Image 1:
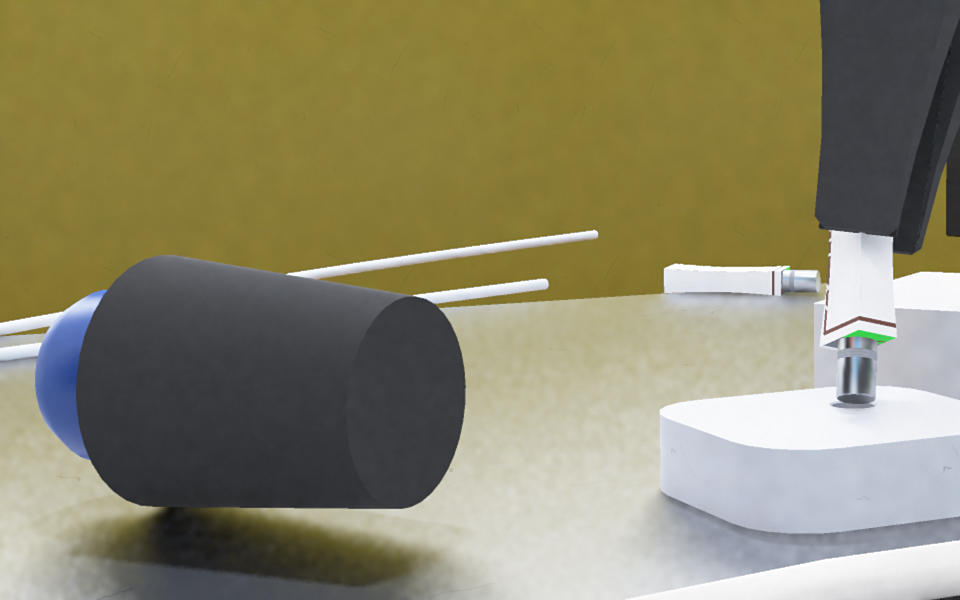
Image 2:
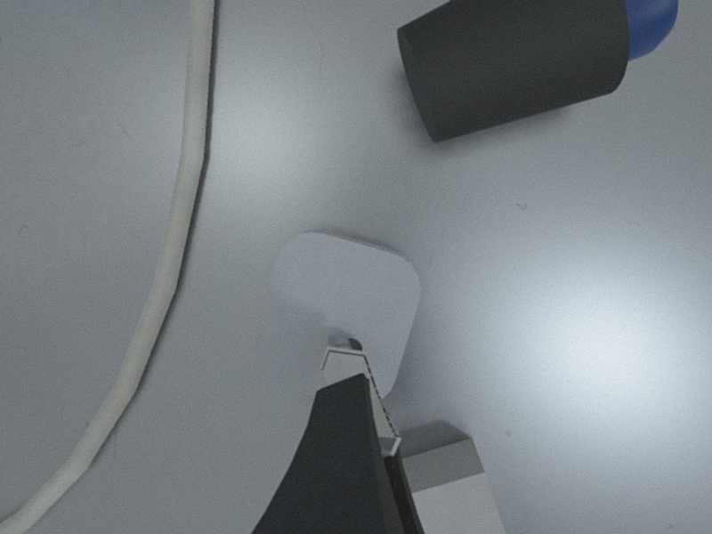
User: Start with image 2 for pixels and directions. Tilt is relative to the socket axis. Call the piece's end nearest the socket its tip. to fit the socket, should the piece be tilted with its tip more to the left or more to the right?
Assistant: right
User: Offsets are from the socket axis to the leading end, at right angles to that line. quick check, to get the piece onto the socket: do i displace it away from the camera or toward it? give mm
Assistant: away from the camera, 1.9 mm
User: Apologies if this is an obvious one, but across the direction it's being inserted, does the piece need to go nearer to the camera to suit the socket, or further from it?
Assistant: further
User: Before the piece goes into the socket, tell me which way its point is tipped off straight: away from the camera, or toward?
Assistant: Toward
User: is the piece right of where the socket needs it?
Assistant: no
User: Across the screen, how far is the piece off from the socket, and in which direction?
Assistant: 3.8 mm to the left
